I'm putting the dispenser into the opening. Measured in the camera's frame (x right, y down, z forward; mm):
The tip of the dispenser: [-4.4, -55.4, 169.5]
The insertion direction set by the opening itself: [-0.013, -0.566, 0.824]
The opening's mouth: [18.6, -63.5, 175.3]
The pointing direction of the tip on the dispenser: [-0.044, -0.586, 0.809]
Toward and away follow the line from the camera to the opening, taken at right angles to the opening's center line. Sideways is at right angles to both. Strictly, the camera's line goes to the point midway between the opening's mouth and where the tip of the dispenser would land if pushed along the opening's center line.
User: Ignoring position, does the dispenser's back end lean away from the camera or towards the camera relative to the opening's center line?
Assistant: away
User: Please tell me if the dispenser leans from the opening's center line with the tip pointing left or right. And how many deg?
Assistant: 1.5° left
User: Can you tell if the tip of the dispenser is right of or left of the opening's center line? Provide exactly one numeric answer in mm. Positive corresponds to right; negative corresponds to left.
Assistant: -23
